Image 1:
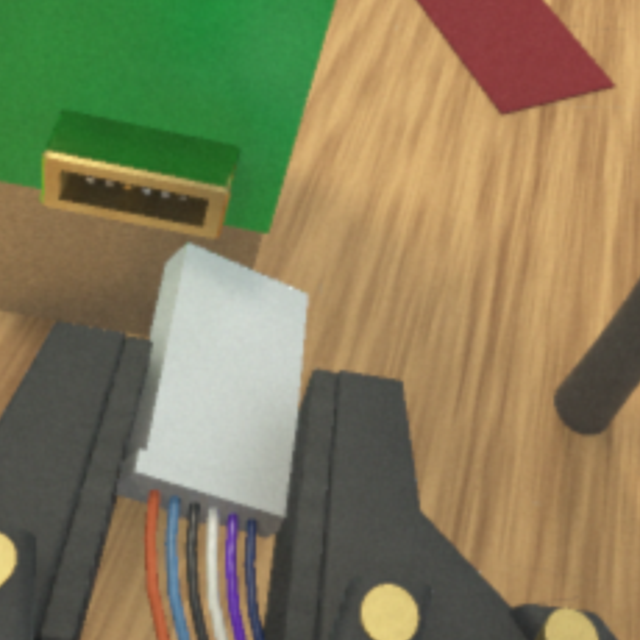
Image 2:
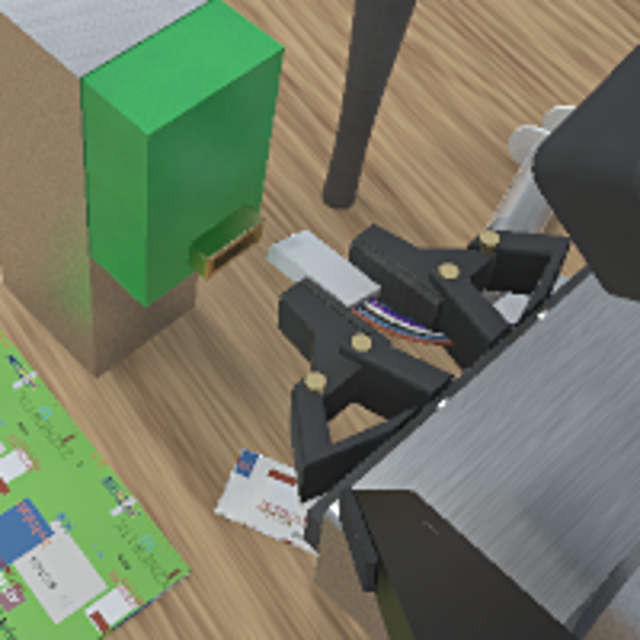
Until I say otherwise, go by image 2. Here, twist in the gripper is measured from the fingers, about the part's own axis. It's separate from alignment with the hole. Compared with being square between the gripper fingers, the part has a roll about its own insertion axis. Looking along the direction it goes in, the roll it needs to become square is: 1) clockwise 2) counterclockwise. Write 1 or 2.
2

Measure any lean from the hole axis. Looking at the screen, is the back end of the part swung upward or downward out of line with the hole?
upward

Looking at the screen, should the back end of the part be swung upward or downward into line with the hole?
downward

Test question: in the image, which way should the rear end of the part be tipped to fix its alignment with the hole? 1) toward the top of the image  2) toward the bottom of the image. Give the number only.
2

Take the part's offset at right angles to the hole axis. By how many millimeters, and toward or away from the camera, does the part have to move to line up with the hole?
8.9 mm toward the camera.

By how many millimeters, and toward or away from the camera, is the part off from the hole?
8.9 mm away from the camera.

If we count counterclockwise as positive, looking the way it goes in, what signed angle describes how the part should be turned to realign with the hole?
23°

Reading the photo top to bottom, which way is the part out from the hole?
Toward the top

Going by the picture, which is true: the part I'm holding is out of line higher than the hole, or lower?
higher
